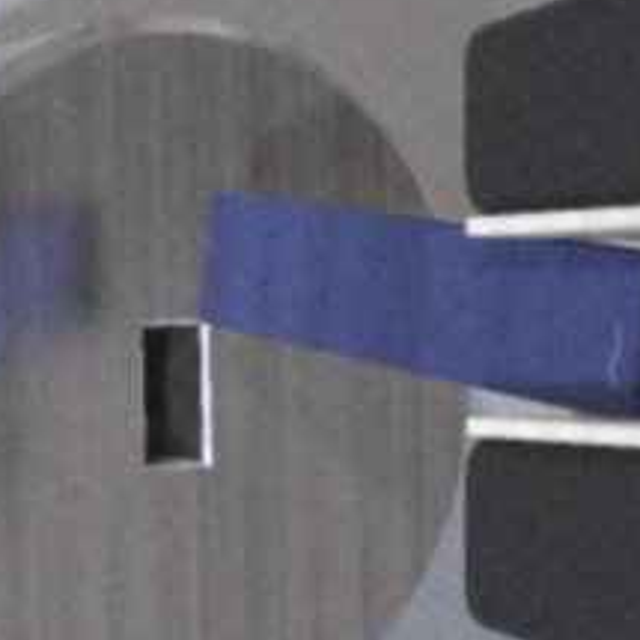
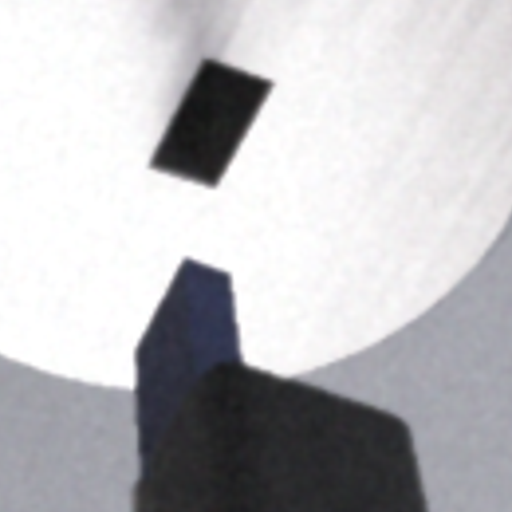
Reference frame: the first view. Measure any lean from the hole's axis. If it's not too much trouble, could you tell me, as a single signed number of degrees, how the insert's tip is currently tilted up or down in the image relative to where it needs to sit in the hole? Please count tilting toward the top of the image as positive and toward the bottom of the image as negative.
+8°
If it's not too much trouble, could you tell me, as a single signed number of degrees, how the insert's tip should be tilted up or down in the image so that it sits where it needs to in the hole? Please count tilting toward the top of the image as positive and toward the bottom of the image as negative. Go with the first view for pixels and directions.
-8°
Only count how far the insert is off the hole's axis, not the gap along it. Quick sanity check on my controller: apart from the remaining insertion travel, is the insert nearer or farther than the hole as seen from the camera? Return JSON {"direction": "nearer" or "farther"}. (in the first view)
{"direction": "nearer"}
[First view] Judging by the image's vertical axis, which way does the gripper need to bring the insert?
Down
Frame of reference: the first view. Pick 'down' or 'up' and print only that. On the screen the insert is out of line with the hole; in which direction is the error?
up
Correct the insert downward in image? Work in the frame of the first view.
Yes
